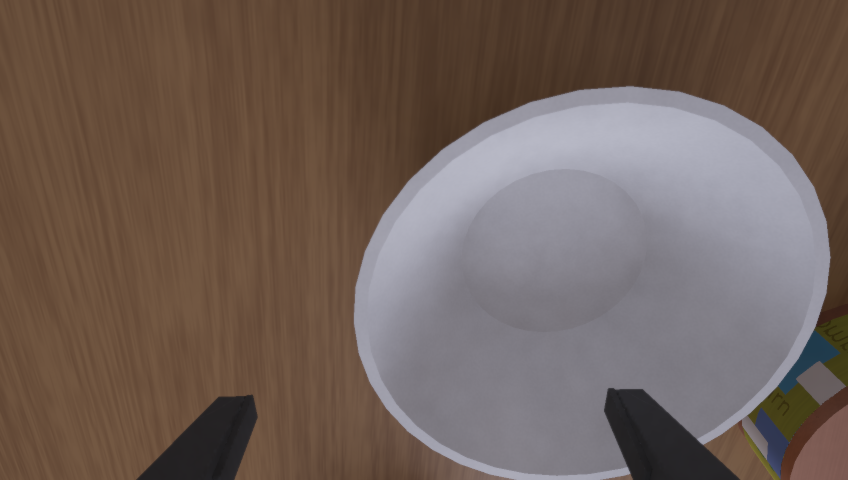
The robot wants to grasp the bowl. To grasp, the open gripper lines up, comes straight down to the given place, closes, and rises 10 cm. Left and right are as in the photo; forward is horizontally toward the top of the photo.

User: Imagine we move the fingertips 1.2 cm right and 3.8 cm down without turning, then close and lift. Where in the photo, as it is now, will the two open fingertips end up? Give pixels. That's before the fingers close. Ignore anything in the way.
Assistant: (332, 315) and (606, 310)

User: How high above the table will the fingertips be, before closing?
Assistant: 2.8 cm

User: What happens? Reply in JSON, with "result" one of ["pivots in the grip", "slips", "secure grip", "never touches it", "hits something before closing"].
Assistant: {"result": "pivots in the grip"}
